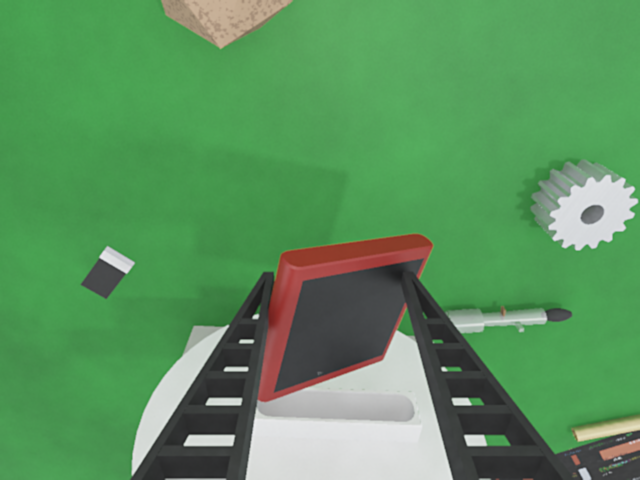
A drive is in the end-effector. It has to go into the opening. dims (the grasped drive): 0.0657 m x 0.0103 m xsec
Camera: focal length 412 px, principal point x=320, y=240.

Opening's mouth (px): x=336, y=404
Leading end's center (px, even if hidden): x=323, y=371
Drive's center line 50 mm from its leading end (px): x=354, y=279
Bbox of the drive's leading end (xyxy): [253, 347, 381, 400]
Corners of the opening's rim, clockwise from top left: x=259, y=387, x=410, y=394, x=417, y=422, x=255, y=416
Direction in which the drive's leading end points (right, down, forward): [-0.23, 0.84, 0.50]
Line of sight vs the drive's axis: 43 degrees
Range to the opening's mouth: 19.7 cm
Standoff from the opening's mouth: 17.7 mm
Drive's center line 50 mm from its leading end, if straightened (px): x=332, y=276
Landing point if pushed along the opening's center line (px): x=320, y=398
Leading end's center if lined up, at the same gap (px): x=339, y=377

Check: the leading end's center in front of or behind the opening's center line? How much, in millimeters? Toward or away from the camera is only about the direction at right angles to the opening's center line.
Behind, 2.1 mm

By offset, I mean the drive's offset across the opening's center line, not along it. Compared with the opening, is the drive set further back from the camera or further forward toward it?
Further back

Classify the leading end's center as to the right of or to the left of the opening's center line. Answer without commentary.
Left

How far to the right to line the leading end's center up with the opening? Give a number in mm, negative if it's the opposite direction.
7.0

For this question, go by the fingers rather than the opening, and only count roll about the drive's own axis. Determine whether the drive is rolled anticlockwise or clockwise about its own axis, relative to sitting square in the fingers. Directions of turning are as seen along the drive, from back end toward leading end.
Anticlockwise

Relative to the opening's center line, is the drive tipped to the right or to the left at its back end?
Right

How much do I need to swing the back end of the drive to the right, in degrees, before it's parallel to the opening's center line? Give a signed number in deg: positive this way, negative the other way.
-9

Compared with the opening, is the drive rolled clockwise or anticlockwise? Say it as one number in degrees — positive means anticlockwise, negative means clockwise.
32

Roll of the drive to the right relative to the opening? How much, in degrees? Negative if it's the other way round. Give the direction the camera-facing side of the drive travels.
32
